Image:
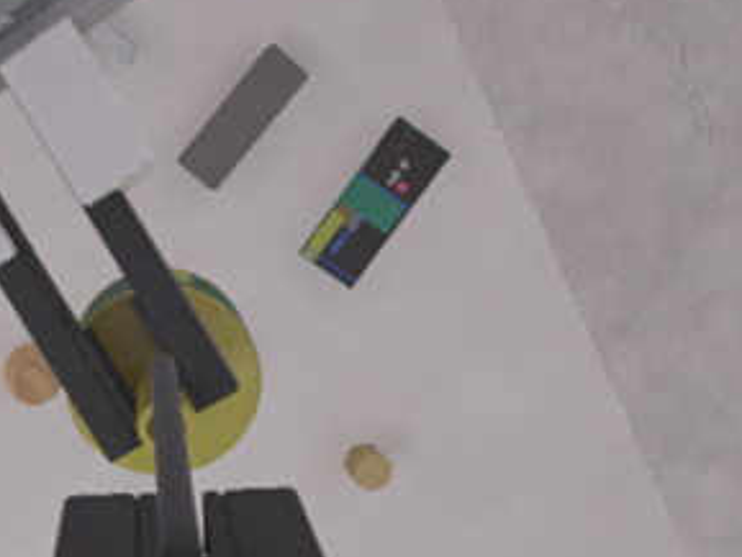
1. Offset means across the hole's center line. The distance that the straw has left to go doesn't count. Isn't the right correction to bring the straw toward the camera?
No
